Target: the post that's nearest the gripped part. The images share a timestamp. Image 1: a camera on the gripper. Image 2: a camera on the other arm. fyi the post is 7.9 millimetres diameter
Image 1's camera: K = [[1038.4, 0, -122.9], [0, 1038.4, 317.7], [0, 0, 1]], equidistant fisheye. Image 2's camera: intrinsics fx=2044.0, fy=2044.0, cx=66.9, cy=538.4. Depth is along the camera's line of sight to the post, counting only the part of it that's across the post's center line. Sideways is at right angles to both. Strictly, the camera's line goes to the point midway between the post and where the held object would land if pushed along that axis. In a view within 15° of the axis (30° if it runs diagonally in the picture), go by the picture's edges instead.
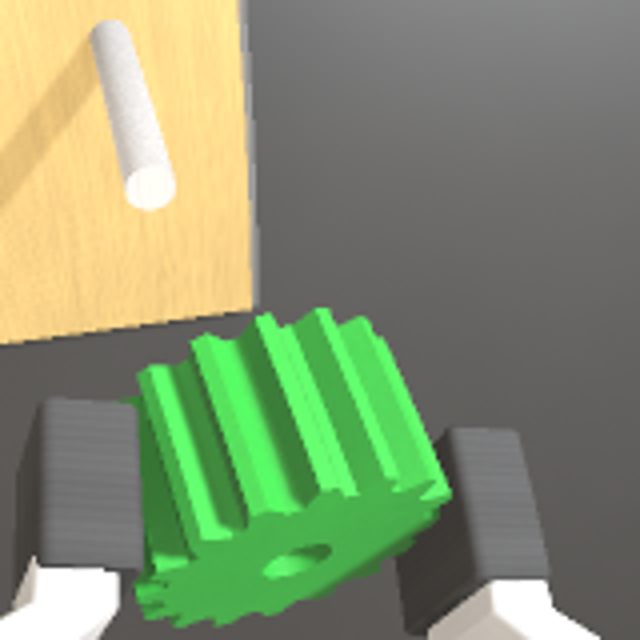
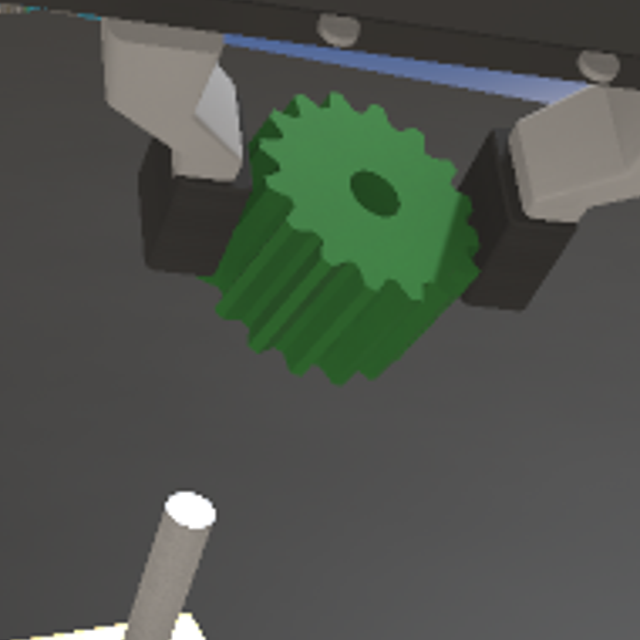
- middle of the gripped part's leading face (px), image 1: (243, 404)
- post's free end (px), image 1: (150, 188)
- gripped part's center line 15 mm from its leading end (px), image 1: (283, 518)
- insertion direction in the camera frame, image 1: [0.07, -0.64, 0.76]
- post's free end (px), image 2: (190, 510)
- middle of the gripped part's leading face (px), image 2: (300, 281)
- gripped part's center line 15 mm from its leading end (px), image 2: (354, 217)
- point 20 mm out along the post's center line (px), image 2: (222, 417)
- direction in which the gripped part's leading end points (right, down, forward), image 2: [-0.42, 0.50, 0.75]
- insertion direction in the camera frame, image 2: [-0.20, 0.71, 0.68]
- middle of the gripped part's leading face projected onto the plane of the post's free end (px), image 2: (219, 509)
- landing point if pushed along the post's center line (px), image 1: (183, 187)
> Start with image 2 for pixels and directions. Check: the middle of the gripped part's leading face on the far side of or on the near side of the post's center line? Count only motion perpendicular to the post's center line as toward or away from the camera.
far side
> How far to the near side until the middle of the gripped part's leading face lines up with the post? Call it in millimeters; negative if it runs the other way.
+2.6
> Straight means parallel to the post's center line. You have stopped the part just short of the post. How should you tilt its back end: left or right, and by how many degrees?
Left, 16°
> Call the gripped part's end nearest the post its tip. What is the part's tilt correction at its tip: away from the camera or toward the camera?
The tip needs 7° toward the camera.
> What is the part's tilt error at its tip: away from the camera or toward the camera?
The tip is off by 7° away from the camera.
